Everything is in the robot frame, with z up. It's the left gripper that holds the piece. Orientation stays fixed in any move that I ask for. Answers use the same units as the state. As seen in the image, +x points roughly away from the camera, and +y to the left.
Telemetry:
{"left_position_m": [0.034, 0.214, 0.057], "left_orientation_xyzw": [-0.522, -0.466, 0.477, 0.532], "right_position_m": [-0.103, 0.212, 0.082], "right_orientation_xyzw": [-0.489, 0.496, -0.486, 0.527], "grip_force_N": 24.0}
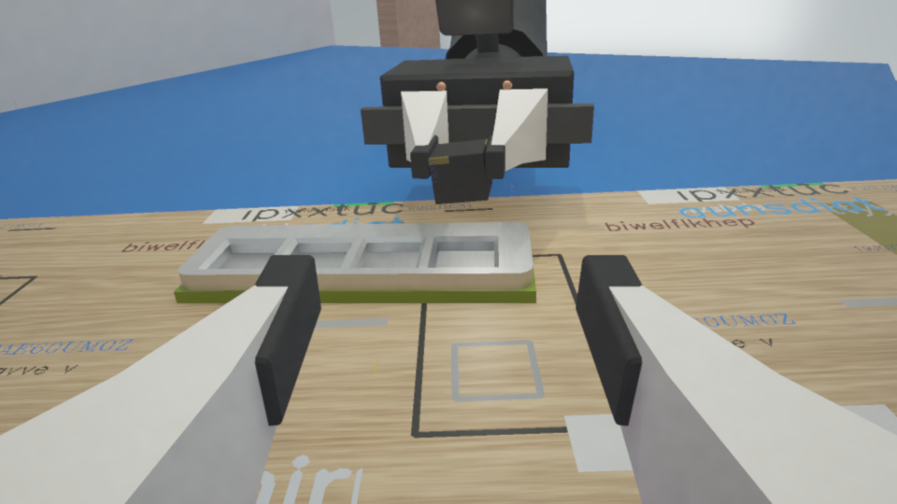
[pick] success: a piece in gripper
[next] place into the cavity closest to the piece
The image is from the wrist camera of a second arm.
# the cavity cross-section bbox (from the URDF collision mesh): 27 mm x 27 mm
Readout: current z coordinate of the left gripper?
0.057

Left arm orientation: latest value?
[-0.522, -0.466, 0.477, 0.532]

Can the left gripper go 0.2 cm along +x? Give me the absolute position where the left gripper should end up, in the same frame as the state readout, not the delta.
[0.036, 0.214, 0.057]
